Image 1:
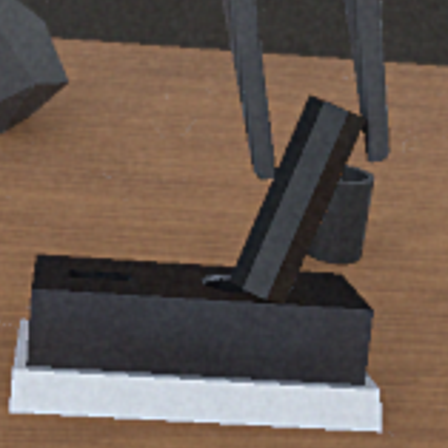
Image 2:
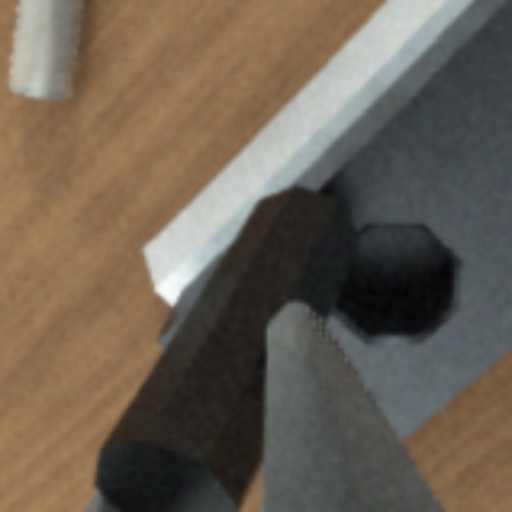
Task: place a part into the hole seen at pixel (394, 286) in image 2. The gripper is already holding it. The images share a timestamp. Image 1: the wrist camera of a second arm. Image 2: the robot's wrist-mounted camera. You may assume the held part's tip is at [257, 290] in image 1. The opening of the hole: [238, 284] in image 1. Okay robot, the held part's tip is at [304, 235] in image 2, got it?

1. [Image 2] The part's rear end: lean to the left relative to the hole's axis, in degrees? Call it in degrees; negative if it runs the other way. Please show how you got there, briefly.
Leading end at [304, 235]
30 mm back along its center line: [222, 389]
If it were straight, that would be at [282, 340]
The difference has a component of 57.7 px to the left
At about 9.87 px/mm, that's 57.7 / 9.87 = 5.8 mm
Its rear end leans asin(5.8 / 30) = 11° that way, so its leading end points to the right
Answer: 11

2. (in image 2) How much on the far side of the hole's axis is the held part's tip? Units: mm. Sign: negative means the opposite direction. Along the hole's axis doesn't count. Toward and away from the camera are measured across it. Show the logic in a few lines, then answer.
Image 2: leading end at [304, 235], hole at [394, 286]
Image 1: leading end at [257, 290], hole at [238, 284]
Let g be the gap along the axis, d the offset away from image 2's camera, and s the offset to the right in image 2
s ≈ -12.1 mm
In image 2 it looks -6.9 mm out along the axis: 0.4 g + 0.91 d + 0.1 s = -6.9
In image 1 it looks -0.9 mm out along the axis: 0.97 g + 0.19 d + 0.16 s = -0.9
Solving: g = 2.5 mm, d = -7.4 mm
Answer: -7.4

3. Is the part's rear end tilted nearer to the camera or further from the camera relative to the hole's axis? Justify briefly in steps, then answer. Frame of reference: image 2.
Leading end at [304, 235]
30 mm back along its center line: [222, 389]
If it were straight, that would be at [282, 340]
The difference has a component of 60.9 px further from the camera
At about 8.6 px/mm, that's 60.9 / 8.6 = 7.1 mm
Its rear end leans asin(7.1 / 30) = 14° that way, so its leading end points nearer to the camera
Answer: further
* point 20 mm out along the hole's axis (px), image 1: [246, 203]
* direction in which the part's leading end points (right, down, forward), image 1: [-0.38, 0.91, 0.14]
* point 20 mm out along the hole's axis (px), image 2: [395, 356]
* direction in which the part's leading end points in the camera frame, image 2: [0.39, -0.38, 0.84]
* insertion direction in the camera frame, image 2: [0.20, -0.16, 0.97]
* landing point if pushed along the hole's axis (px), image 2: [305, 228]
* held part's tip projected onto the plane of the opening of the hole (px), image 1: [256, 300]
